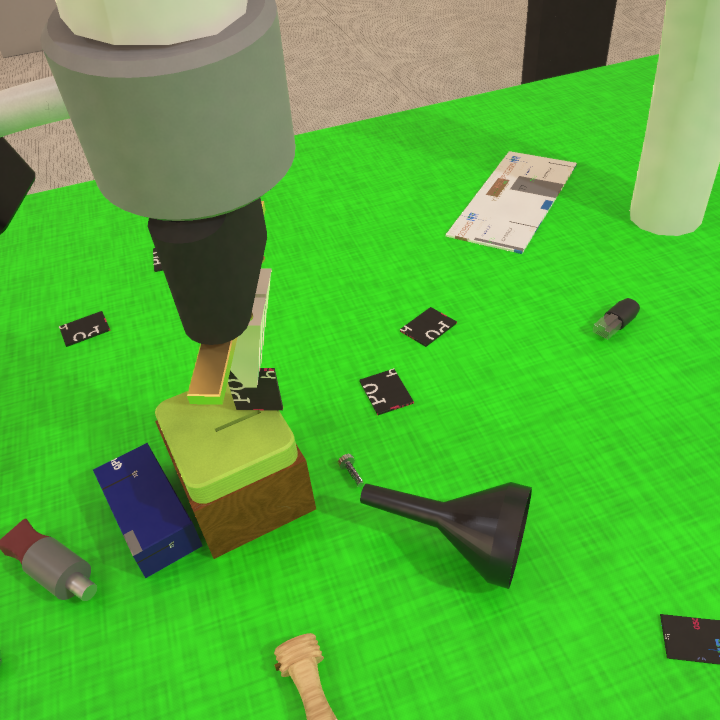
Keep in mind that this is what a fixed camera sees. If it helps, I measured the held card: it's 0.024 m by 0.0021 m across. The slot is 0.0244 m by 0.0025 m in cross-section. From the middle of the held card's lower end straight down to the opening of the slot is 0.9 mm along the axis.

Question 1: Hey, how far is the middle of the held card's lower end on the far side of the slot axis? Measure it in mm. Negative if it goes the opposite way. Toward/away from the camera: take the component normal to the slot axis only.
+3

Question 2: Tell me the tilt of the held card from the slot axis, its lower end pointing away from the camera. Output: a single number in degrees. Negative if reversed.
+6

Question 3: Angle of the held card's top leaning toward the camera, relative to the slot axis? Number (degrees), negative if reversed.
+6

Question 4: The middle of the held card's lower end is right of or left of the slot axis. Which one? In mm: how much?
Right, 12 mm

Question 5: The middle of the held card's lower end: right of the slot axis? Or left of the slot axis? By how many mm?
Right, 12 mm

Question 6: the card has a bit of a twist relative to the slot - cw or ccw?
cw

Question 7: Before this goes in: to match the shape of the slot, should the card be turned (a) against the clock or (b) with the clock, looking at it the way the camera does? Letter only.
a
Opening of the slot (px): [237, 420]
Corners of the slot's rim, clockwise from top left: [214, 428], [259, 409], [261, 412], [216, 432]
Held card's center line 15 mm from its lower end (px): [255, 390]
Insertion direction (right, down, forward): [0.07, 0.72, 0.69]
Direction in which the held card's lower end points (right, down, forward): [0.05, 0.64, 0.77]
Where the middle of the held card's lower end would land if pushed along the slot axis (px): [260, 410]
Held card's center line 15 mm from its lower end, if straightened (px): [254, 388]
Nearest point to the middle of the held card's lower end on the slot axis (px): [237, 419]
